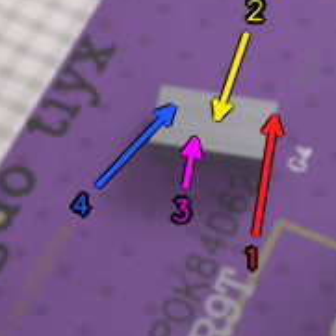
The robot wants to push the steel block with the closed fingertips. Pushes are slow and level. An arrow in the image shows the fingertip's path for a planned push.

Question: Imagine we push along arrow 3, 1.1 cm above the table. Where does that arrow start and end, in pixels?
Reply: From (185, 186) to (194, 140)

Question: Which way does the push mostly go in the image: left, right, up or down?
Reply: up

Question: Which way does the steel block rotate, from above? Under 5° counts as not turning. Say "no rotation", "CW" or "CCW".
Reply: CW
